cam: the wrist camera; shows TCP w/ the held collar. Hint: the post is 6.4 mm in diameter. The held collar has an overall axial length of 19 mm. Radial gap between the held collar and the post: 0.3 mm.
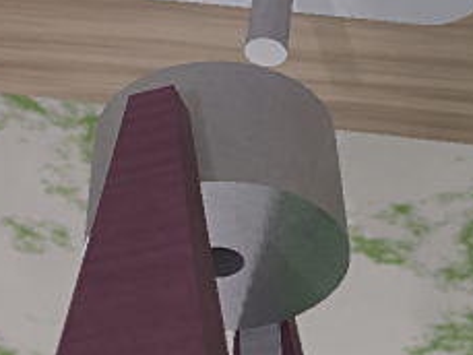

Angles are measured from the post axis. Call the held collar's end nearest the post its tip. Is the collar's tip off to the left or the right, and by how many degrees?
The left, 8°

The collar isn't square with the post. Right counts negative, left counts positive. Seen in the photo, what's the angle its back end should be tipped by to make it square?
8°

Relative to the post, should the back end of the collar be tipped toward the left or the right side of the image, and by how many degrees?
Toward the left side, 8 degrees

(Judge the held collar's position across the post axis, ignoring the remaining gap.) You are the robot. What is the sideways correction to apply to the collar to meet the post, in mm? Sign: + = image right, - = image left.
+5.3 mm

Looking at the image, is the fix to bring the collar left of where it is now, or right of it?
The fix is to bring it right.

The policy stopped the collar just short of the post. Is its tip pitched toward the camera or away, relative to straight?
Its tip is pitched away from the camera.
